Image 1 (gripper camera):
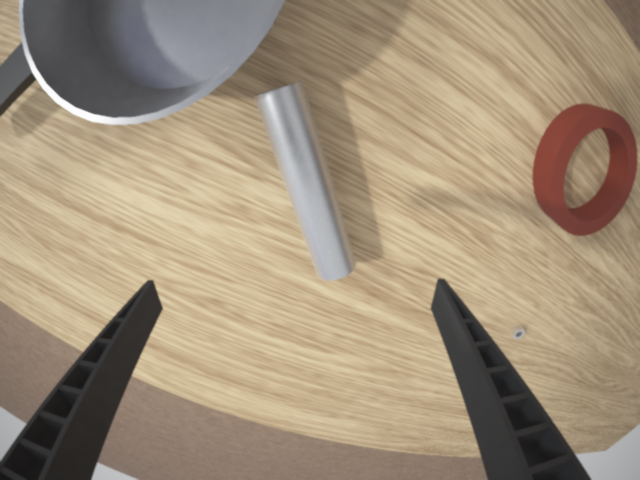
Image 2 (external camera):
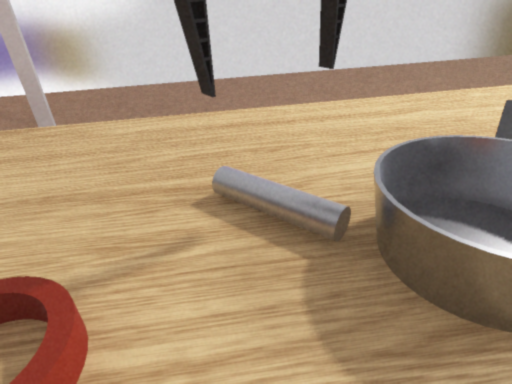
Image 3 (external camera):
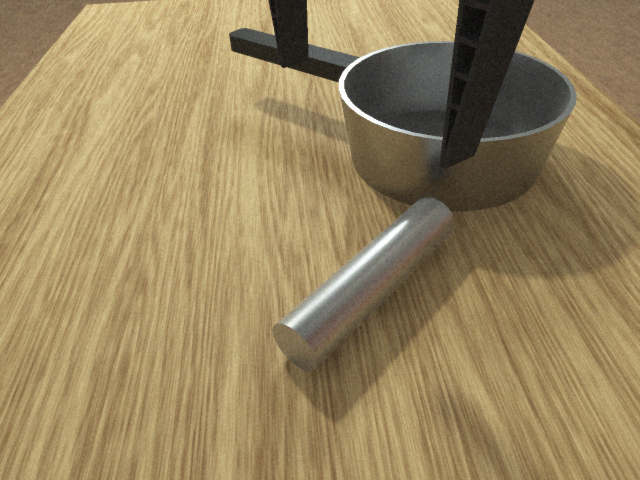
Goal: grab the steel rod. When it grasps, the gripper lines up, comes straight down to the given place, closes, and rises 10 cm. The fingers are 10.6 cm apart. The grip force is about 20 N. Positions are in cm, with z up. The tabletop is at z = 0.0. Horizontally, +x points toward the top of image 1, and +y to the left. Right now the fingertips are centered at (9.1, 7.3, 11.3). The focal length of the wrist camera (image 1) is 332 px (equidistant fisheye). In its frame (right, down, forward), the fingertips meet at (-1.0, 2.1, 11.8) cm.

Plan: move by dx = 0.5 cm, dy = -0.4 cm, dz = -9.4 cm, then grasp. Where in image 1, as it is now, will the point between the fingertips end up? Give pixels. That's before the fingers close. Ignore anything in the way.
(307, 189)

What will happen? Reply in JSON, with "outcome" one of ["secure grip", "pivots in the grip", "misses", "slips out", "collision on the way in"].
{"outcome": "slips out"}
